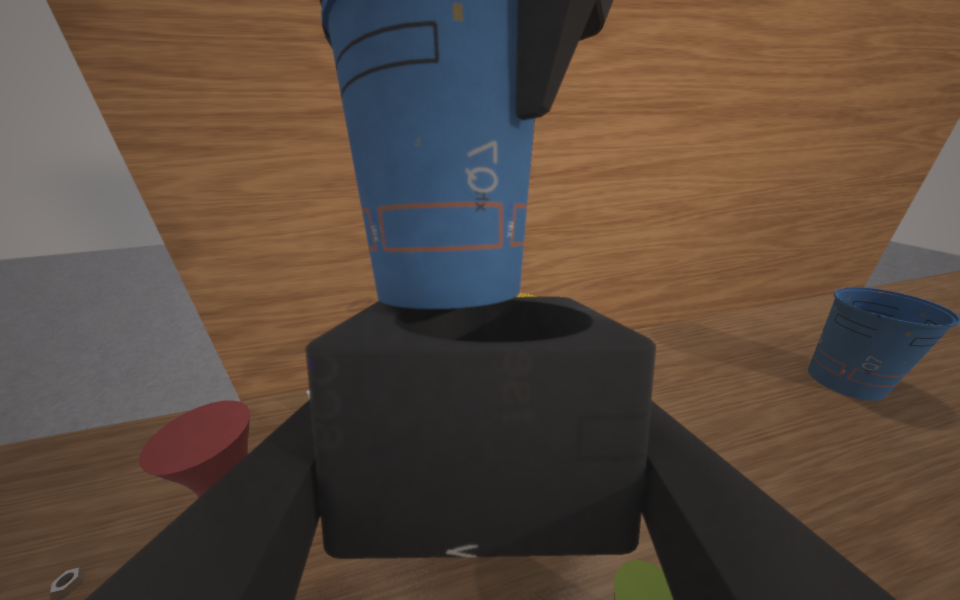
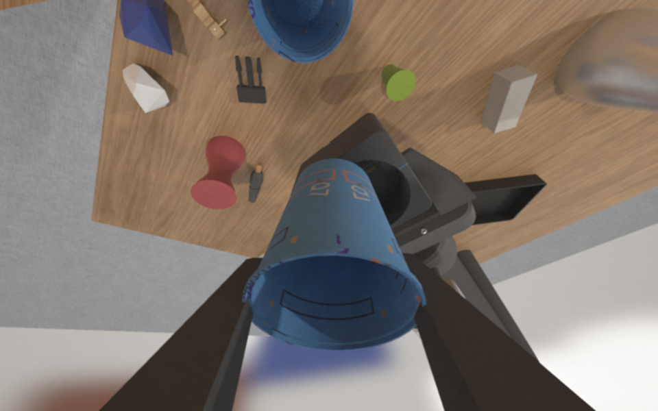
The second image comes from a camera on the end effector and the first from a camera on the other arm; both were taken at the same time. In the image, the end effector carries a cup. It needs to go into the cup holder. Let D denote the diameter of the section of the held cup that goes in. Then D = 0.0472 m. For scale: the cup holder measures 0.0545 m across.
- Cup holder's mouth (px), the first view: (491, 314)
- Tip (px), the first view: (449, 292)
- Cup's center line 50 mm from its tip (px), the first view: (442, 132)
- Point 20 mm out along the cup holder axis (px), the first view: (492, 243)
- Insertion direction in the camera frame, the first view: [0.01, 0.99, 0.16]
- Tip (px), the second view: (333, 193)
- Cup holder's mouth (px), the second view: (367, 199)
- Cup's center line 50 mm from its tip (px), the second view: (332, 256)
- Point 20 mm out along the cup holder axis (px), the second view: (371, 218)
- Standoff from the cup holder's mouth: 4.0 mm
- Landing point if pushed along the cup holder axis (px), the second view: (333, 190)
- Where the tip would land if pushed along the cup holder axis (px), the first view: (449, 303)

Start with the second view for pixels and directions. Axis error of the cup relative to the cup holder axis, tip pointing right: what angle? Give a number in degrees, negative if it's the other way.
0

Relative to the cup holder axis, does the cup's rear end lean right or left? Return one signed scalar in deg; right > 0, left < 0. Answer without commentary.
0

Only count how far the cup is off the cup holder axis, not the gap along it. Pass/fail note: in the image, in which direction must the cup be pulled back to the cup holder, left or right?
Right

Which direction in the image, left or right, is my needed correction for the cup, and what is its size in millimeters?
Right, 20.8 mm

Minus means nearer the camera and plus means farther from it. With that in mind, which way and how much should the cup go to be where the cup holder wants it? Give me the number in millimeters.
+9.5 mm

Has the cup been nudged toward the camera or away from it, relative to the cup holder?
Toward it

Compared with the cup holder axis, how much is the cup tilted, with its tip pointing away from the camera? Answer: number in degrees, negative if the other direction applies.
-3

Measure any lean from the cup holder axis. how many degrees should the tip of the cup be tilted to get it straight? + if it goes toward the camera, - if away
-3°

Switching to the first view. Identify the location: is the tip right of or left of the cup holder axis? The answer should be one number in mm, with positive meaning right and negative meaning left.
-13.0

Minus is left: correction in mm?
13.0 mm

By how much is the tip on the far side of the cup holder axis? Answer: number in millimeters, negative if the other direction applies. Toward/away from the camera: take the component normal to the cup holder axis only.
18.8

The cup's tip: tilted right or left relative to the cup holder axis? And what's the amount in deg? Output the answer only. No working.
Right, 1 degree

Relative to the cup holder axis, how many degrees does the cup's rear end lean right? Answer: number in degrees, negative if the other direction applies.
-1

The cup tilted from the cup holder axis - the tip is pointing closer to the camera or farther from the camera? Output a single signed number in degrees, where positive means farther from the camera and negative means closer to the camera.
3
